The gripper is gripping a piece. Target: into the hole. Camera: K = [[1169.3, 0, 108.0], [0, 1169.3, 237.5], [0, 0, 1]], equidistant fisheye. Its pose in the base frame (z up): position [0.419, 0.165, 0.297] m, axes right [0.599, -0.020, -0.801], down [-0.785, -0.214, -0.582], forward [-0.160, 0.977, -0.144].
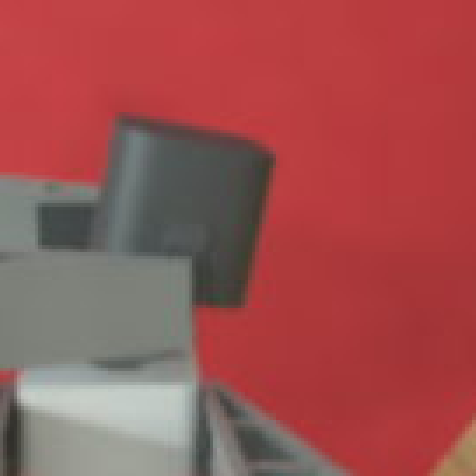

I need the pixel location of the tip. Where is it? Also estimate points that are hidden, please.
[149, 344]
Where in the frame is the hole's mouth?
[122, 357]
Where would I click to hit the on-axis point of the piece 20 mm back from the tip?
[174, 224]
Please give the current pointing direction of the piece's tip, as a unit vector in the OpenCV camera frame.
[-0.19, 0.96, 0.20]
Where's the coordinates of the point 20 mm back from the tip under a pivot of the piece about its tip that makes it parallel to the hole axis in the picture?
[150, 224]
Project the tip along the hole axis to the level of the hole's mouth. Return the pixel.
[149, 355]
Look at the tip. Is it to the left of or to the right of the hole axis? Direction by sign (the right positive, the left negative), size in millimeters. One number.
4.3
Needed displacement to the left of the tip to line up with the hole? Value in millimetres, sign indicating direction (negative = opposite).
4.3
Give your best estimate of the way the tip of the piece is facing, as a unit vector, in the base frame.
[-0.90, -0.01, -0.44]
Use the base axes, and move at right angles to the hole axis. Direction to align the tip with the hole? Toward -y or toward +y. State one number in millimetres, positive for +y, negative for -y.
-0.4
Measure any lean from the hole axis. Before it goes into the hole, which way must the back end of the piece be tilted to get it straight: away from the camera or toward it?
The back end must be tilted 5° toward the camera.
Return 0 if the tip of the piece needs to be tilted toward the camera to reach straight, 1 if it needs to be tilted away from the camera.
1
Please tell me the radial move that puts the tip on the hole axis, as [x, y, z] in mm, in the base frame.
[-2.6, -0.4, 3.4]
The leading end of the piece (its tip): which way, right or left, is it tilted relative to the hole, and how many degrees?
Left, 11°
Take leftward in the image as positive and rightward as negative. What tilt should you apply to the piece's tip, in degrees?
-11°
